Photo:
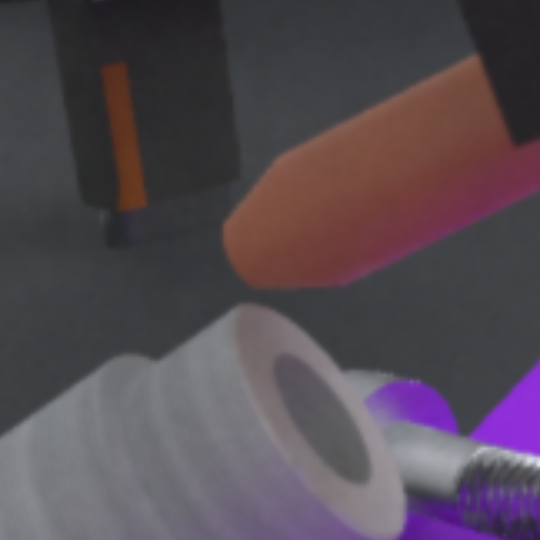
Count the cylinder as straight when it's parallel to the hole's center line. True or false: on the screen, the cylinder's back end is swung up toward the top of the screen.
False
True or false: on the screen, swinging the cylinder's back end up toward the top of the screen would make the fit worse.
False
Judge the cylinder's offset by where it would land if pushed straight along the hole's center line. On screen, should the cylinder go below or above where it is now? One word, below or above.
below
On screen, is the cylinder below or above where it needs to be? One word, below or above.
above
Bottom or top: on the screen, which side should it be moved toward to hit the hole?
bottom
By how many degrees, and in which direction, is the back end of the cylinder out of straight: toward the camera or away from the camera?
7°, toward the camera
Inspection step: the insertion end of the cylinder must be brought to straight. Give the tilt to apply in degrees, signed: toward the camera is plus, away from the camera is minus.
7°
